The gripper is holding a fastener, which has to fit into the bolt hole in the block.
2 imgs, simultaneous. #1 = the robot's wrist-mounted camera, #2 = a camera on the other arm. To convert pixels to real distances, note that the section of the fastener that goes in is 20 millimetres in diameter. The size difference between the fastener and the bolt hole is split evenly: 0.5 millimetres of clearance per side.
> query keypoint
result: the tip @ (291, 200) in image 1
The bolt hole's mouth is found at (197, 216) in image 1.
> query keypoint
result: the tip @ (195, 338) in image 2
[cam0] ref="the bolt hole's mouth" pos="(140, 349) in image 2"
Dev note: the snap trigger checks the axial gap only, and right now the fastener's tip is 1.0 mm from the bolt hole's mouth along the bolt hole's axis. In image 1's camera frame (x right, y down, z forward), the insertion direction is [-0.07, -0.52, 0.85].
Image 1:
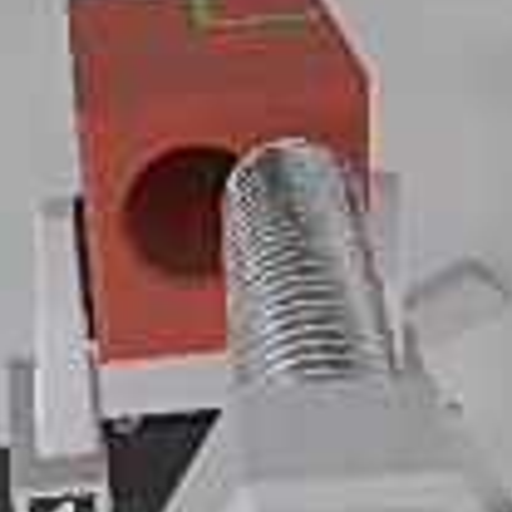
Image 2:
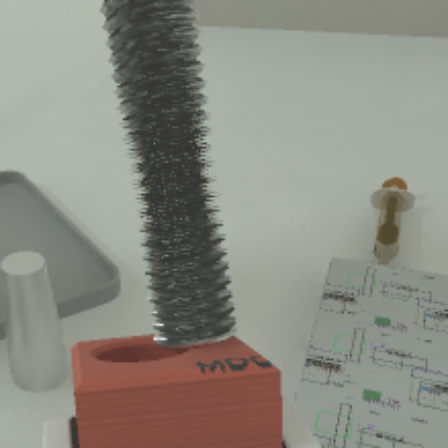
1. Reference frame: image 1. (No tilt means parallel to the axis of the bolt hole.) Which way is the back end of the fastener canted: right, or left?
It's canted left.
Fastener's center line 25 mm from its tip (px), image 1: (302, 276)
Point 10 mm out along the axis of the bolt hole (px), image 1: (204, 245)
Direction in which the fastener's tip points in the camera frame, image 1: [0.02, -0.53, 0.85]
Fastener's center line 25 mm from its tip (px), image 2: (180, 231)
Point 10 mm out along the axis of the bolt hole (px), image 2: (136, 307)
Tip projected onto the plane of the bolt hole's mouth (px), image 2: (196, 342)
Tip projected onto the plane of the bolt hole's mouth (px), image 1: (290, 197)
